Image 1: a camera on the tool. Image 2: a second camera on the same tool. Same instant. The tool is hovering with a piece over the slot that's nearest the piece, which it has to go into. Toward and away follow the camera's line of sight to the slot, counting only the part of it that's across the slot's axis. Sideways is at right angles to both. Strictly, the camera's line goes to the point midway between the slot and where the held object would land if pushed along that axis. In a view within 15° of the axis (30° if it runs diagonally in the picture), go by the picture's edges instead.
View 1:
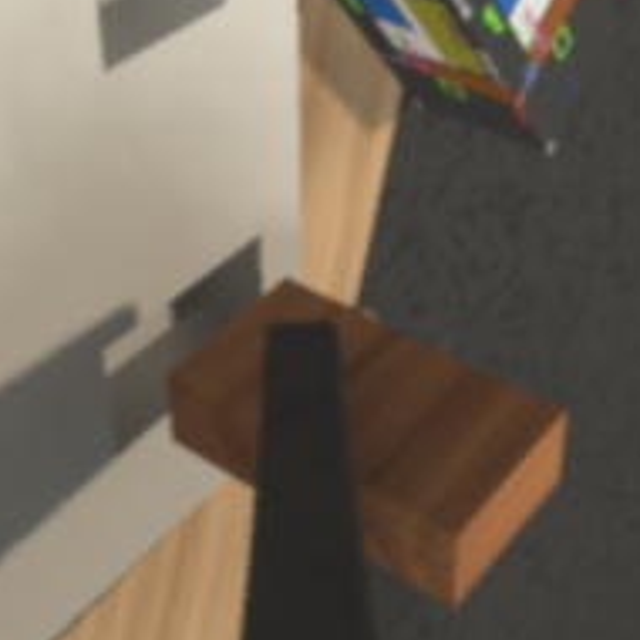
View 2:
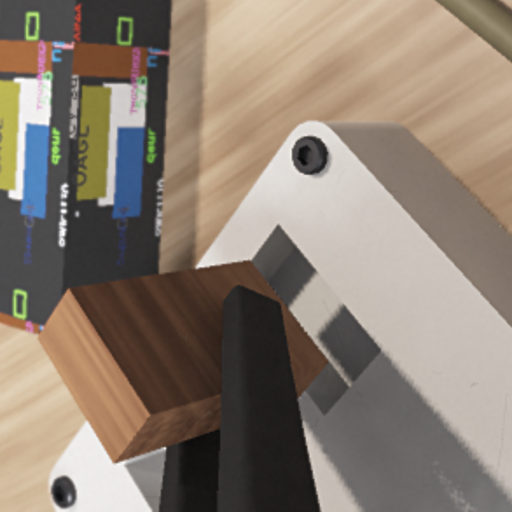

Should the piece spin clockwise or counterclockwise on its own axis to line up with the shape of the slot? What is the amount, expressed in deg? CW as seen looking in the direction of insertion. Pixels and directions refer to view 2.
0°

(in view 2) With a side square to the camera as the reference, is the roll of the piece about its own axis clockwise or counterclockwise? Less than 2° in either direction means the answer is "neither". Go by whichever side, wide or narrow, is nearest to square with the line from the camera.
counterclockwise

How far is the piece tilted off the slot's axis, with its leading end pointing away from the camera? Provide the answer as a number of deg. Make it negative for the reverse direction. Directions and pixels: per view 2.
0

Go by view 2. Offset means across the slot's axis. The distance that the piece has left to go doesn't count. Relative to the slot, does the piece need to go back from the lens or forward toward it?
Forward toward the lens, 1.1 mm.

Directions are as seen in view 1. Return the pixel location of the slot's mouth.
(190, 342)

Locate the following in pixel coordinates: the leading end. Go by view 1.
(230, 356)

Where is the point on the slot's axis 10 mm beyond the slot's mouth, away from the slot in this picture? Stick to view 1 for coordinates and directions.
(255, 377)

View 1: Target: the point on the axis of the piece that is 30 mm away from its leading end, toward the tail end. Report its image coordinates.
(452, 475)

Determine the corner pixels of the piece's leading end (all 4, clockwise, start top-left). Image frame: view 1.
(165, 372), (285, 276), (287, 341), (171, 440)

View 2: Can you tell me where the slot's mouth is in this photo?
(300, 317)

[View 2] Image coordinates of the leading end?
(271, 330)

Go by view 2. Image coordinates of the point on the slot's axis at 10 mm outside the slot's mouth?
(261, 327)

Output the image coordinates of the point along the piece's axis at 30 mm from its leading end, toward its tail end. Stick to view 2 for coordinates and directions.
(130, 364)

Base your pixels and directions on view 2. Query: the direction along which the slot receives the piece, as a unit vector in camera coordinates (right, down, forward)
[0.66, 0.01, 0.75]

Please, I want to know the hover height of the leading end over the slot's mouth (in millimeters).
6.4 mm

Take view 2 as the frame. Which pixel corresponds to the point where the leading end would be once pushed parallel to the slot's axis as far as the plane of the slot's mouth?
(296, 324)

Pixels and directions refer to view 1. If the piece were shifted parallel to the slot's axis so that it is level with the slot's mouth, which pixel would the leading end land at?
(188, 333)
